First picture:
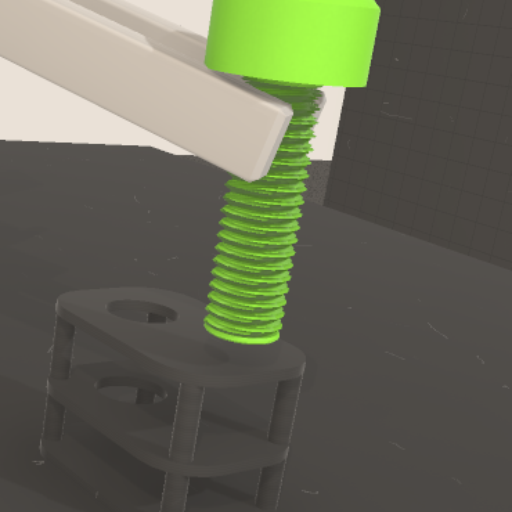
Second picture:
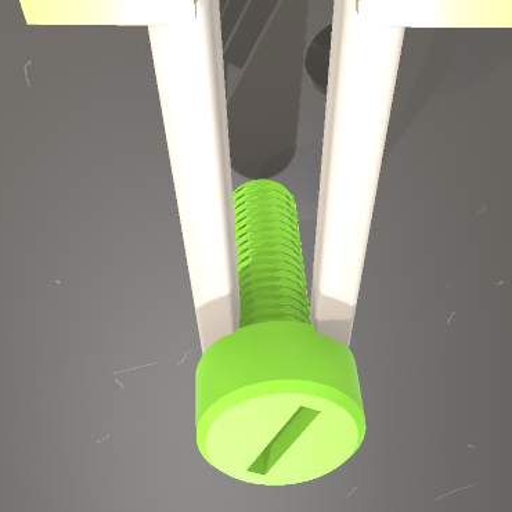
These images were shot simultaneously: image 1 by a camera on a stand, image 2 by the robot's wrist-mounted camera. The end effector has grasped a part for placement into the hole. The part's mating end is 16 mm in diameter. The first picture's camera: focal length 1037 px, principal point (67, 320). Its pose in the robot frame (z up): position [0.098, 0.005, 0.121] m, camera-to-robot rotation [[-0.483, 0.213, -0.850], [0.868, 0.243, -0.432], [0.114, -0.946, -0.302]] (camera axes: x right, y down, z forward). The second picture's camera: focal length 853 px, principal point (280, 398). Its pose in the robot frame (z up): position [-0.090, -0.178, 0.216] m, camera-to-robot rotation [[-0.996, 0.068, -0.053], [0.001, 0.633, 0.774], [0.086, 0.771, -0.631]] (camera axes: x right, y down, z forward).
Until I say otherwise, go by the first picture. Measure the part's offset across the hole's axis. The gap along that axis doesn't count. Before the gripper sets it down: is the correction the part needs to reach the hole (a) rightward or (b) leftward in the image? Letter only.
b
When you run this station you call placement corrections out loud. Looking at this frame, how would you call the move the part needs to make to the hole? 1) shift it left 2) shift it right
1
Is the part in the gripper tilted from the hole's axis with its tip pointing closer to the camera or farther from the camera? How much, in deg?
Farther, 1°
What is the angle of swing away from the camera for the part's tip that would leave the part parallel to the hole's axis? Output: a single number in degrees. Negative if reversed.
-1
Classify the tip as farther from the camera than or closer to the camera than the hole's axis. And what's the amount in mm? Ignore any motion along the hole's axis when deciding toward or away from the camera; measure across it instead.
Closer, 28 mm
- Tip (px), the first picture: (241, 332)
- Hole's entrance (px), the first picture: (142, 311)
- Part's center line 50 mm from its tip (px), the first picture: (282, 84)
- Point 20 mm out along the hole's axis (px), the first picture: (153, 228)
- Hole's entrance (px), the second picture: (347, 60)
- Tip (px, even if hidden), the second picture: (260, 206)
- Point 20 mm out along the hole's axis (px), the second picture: (361, 114)
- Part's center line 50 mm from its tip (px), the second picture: (275, 371)
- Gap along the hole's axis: 7 mm
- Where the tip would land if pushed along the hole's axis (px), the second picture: (258, 186)
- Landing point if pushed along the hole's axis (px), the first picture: (235, 365)
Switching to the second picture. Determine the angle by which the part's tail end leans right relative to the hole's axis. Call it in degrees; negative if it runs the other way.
-1
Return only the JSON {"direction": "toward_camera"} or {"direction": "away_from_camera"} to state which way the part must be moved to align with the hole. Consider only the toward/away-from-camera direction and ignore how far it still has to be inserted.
{"direction": "toward_camera"}
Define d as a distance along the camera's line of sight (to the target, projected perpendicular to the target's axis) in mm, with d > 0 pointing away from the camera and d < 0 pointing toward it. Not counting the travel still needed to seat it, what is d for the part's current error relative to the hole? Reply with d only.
27
